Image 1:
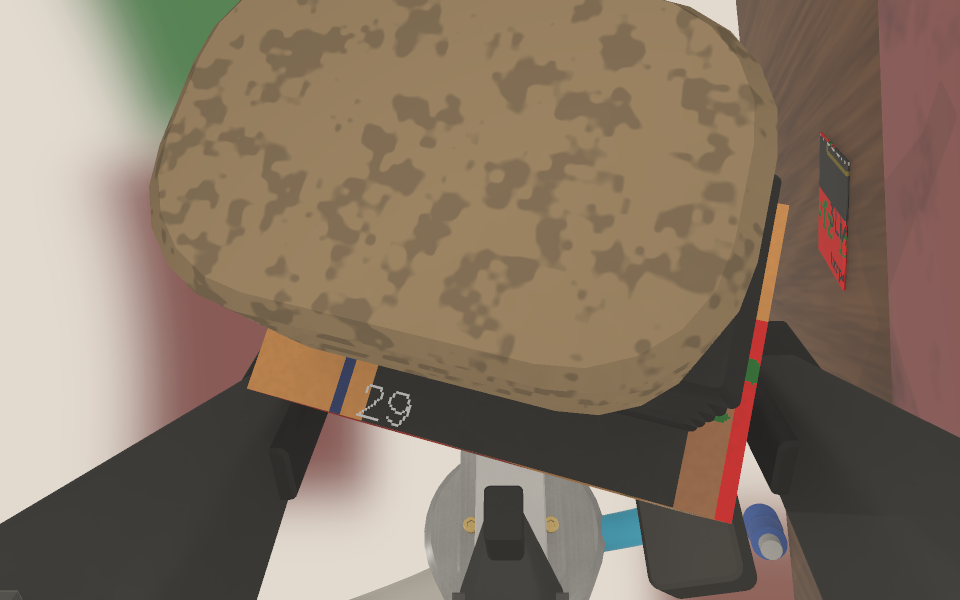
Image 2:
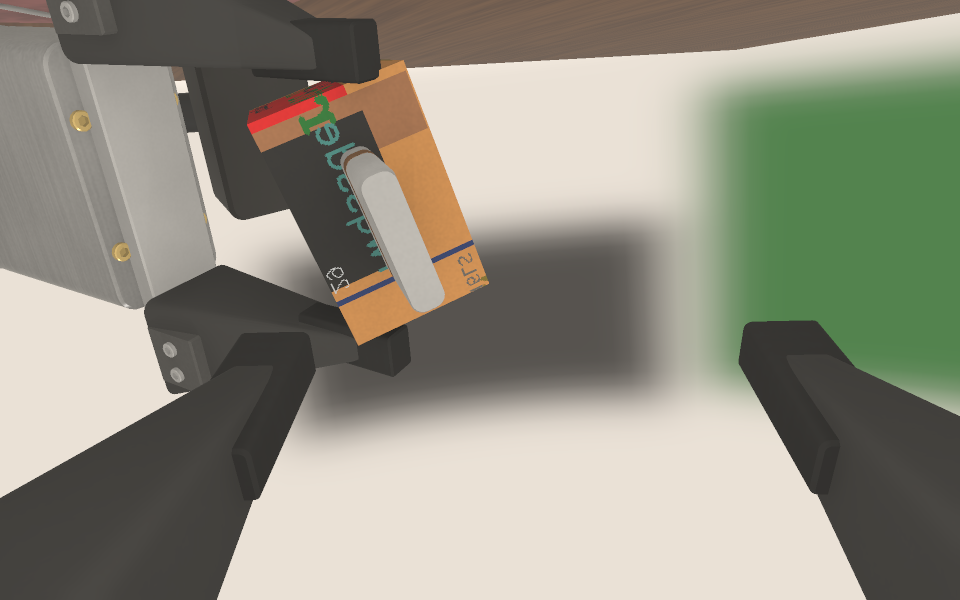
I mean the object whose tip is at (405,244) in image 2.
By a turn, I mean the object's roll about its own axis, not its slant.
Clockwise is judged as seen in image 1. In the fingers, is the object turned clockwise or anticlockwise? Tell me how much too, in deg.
16° clockwise
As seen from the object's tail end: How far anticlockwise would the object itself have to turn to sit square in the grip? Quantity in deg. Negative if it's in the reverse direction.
+16
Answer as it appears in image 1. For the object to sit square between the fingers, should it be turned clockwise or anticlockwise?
anticlockwise
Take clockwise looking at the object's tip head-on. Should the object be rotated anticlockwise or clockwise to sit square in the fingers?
clockwise
